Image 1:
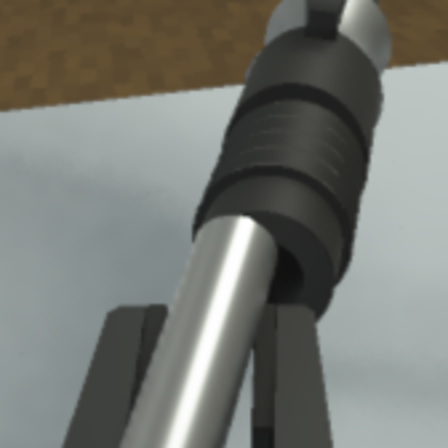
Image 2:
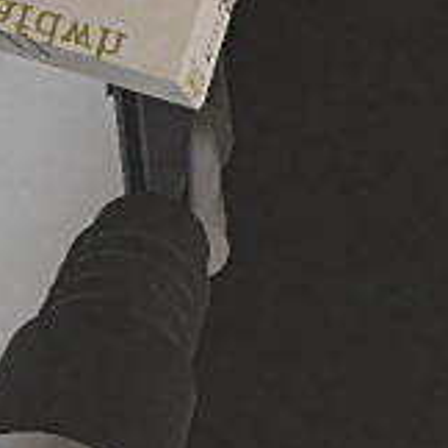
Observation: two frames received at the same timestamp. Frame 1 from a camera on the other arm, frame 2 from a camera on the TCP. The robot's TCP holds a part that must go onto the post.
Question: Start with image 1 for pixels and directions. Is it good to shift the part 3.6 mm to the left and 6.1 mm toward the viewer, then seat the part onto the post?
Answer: Not yet. Tilt the part's back end 11 degrees toward the viewer, pivoting on its leading end. Then make that move, and push it straight on.
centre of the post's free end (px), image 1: x=236, y=250
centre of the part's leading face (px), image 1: x=261, y=278
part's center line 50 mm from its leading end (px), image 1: x=308, y=112
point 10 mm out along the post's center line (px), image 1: x=253, y=195
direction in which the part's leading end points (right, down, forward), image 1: [-0.12, 0.32, -0.94]
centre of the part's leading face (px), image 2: x=149, y=246
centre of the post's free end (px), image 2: x=195, y=250
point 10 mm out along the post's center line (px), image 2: x=198, y=286
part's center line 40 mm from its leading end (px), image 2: x=83, y=420
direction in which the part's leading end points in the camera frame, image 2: [0.17, -0.46, 0.87]
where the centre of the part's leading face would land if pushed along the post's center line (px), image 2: x=149, y=233
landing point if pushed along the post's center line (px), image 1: x=255, y=299

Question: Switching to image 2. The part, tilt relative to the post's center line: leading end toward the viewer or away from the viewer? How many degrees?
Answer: toward, 1 degree
